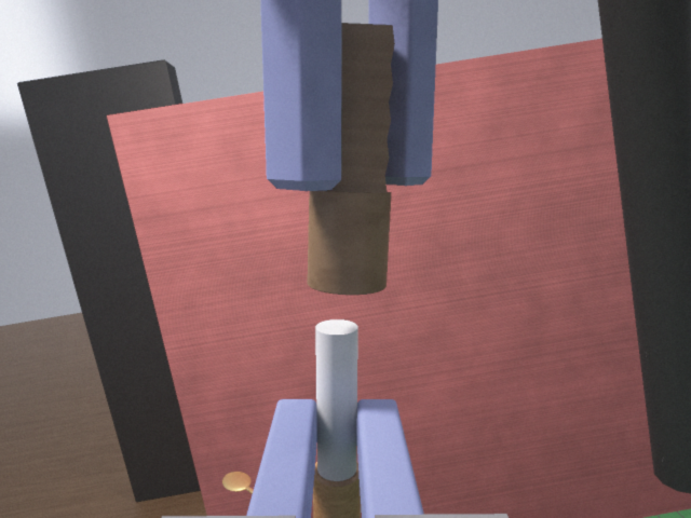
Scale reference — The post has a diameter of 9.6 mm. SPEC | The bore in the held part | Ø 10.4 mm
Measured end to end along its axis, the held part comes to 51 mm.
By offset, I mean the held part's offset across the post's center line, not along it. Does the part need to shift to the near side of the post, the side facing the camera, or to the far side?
far
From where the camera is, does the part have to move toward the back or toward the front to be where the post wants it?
back
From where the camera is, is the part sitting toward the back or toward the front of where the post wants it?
front
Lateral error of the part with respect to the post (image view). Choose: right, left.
Right
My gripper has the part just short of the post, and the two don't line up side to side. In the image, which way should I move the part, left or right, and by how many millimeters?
Left, 2.2 mm
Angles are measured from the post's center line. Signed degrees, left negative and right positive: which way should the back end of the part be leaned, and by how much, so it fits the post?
-2°
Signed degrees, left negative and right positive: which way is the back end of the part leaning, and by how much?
+2°
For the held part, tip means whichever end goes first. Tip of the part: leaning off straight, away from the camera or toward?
Toward
